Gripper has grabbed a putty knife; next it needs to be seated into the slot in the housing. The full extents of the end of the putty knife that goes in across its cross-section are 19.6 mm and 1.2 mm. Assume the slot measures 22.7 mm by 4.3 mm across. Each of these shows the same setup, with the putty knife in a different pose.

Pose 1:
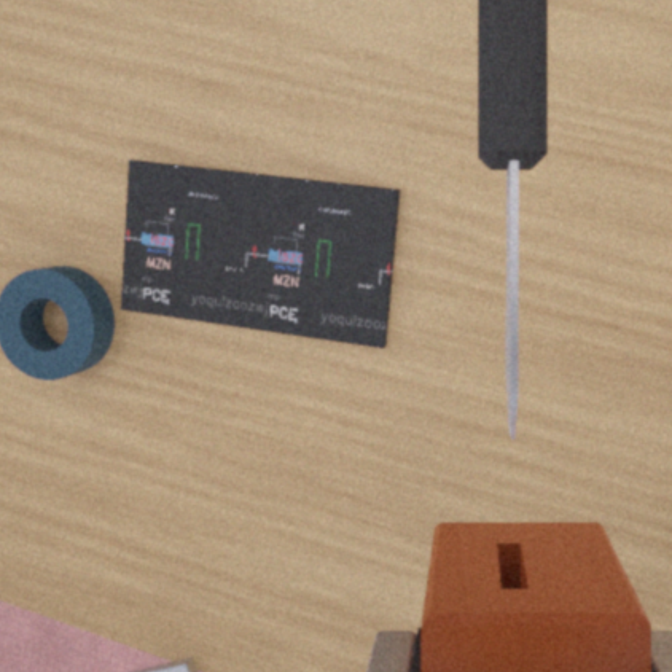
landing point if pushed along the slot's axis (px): (511, 564)
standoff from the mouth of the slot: 22 mm

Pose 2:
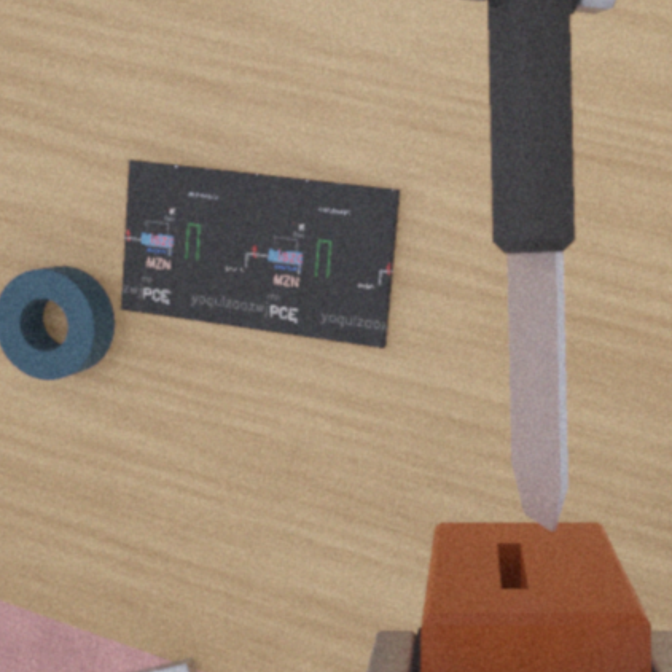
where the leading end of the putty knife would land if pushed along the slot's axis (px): (539, 569)
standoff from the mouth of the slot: 8 mm

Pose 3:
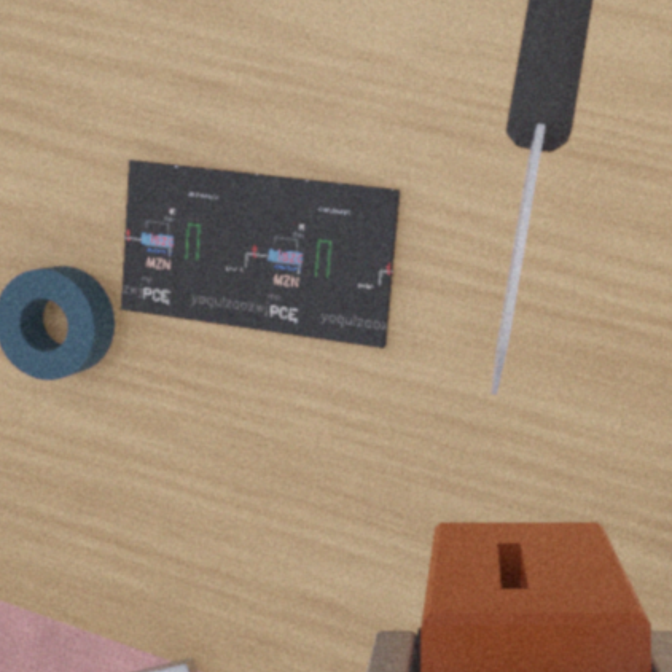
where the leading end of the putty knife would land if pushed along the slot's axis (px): (493, 565)
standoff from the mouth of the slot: 29 mm

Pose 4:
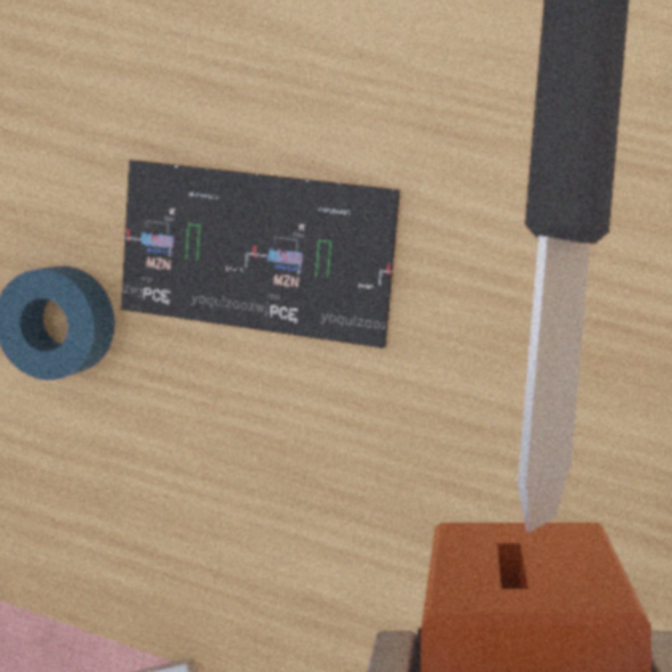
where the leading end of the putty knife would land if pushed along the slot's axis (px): (541, 586)
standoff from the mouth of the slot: 10 mm

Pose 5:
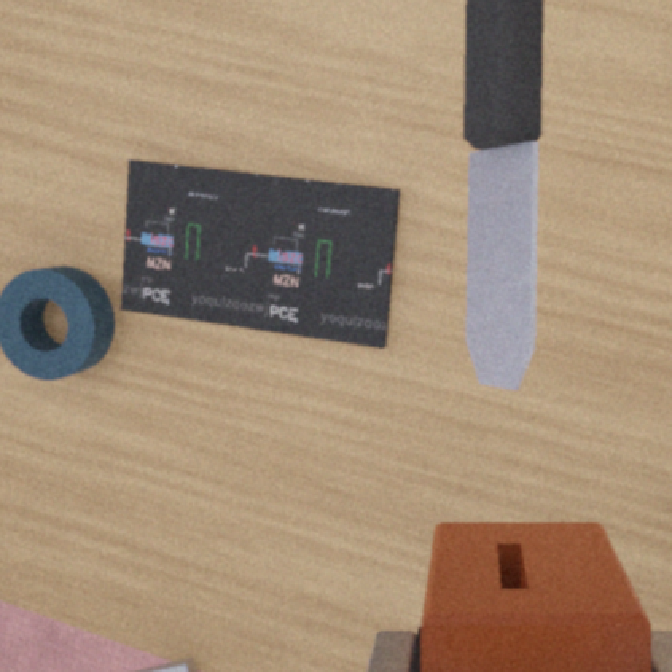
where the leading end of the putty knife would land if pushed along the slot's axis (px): (498, 535)
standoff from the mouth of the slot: 28 mm

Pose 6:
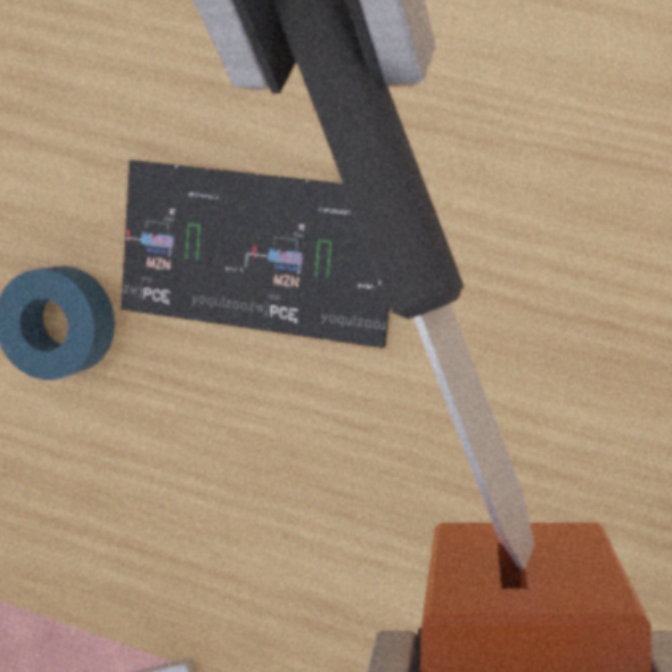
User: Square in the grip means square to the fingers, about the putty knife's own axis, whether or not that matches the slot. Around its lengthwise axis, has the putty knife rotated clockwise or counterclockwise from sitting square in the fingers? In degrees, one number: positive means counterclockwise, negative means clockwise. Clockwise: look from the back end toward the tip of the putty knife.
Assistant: +3
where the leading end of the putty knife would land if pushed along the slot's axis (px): (528, 564)
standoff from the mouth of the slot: 1 mm

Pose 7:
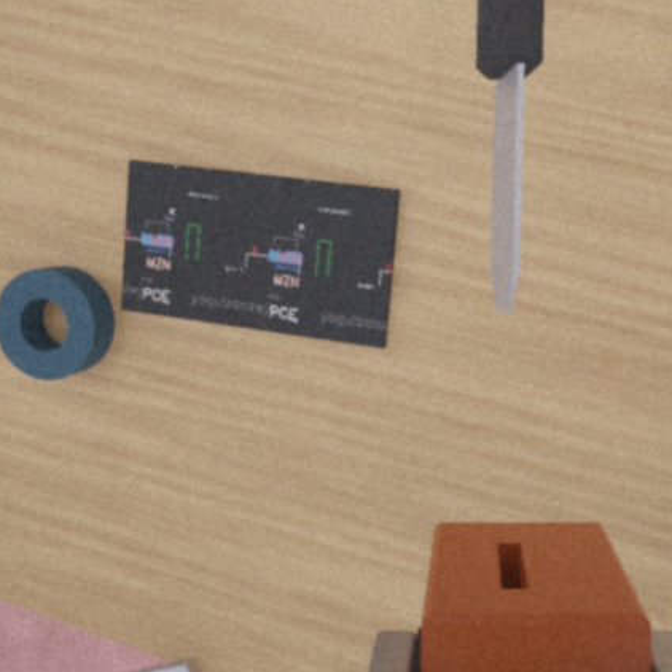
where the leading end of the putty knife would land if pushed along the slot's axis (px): (503, 532)
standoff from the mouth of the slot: 42 mm

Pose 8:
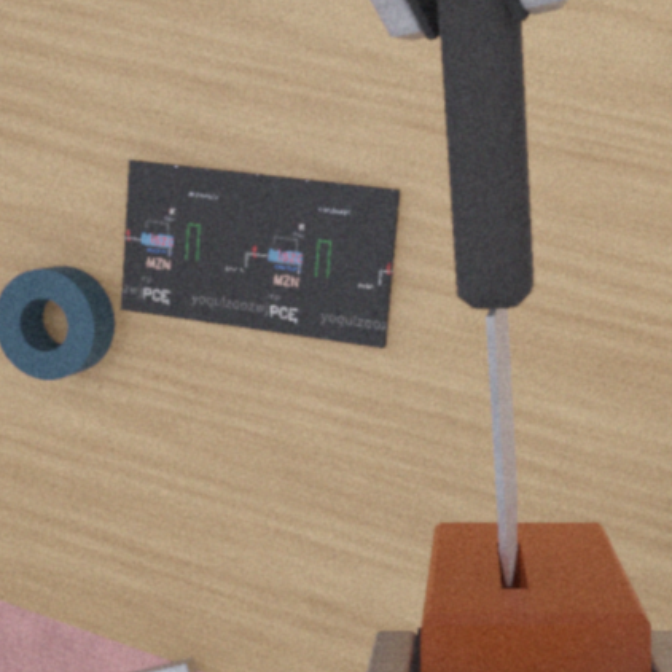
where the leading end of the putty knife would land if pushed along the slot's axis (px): (511, 574)
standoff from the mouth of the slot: 1 mm
